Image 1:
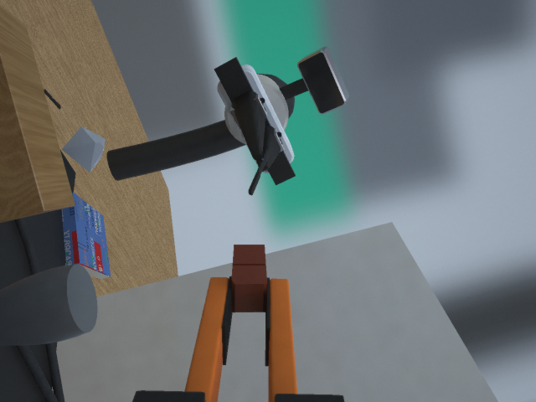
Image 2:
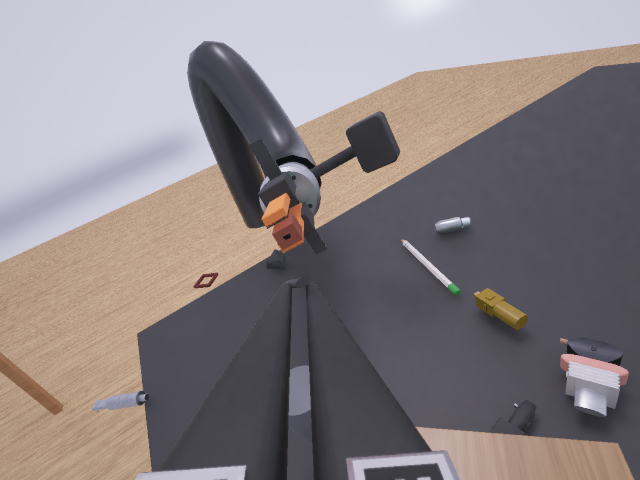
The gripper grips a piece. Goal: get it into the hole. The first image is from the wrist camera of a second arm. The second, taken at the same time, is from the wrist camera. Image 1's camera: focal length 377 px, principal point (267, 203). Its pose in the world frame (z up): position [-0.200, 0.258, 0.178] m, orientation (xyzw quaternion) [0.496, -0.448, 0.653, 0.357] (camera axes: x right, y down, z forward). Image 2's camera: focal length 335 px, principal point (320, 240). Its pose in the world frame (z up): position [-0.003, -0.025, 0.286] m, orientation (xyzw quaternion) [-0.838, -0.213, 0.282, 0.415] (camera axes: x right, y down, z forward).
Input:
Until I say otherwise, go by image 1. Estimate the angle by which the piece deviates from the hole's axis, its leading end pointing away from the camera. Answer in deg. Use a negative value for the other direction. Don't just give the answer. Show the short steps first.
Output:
Leading end at (249, 193)
30 mm back along its center line: (264, 159)
If it were straight, that would be at (249, 175)
The difference has a component of 18.3 px nearer to the camera
At about 1.42 px/mm, that's 18.3 / 1.42 = 12.9 mm
Its tail end leans asin(12.9 / 30) = 25° that way, so its leading end points further from the camera
=> +25

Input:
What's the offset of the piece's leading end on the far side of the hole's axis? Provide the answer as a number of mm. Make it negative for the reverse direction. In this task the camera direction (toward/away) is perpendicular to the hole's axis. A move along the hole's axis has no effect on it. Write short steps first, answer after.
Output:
Image 1: leading end at (249, 193), hole at (249, 260)
Image 2: leading end at (285, 284), hole at (287, 237)
Let g be the gap along the axis, d the offset away from image 1's camera, and s the offset to the right in image 1
s ≈ 0.5 mm
In image 1 it looks 40.0 mm out along the axis: 0.56 g - 0.83 d = 40.0
In image 2 it looks 22.8 mm out along the axis: 0.35 g + 0.54 d - 0.76 s = 22.8
Solving: g = 68.9 mm, d = -1.7 mm
=> -1.7
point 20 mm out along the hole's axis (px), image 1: (249, 237)
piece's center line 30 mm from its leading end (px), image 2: (299, 282)
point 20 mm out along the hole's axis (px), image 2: (286, 248)
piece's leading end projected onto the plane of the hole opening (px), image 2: (289, 235)
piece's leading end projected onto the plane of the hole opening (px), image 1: (250, 256)

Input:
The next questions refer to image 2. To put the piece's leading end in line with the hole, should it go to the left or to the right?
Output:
left
